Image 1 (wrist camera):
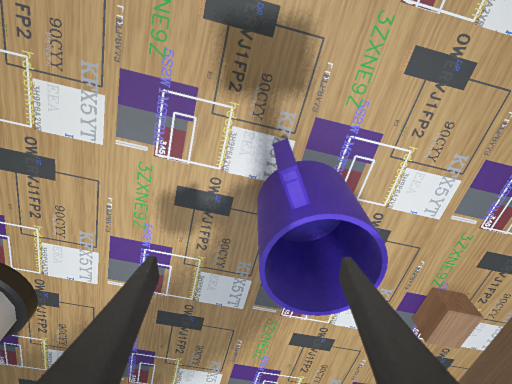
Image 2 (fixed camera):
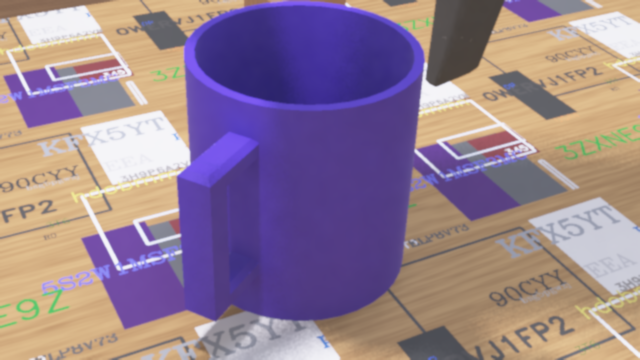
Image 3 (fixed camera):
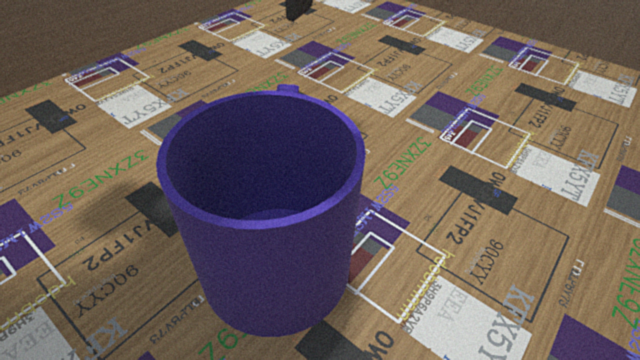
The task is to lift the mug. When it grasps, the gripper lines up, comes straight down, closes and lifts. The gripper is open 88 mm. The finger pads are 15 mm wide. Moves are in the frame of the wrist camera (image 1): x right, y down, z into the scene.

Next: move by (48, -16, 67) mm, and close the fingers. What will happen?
It's held firmly, and lifts cleanly.

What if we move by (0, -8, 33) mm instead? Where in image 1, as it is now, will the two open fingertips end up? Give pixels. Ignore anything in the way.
(175, 240) and (325, 241)

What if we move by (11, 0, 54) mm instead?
(199, 247) and (335, 248)

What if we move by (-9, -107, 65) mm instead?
(174, 87) and (303, 89)

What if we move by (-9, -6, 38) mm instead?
(162, 242) and (309, 243)
